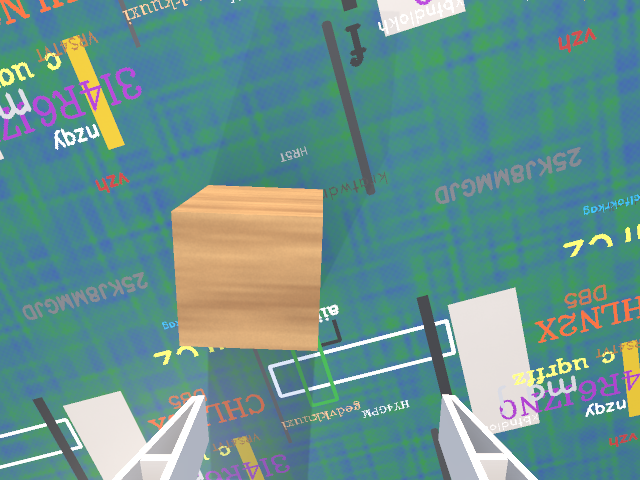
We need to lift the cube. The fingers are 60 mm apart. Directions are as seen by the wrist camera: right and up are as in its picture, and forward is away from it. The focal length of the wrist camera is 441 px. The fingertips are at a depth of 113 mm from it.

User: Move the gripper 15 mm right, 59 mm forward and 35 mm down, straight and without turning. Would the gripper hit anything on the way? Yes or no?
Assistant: No

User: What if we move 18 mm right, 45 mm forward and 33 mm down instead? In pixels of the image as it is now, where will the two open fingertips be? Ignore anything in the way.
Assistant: (289, 458) and (456, 457)
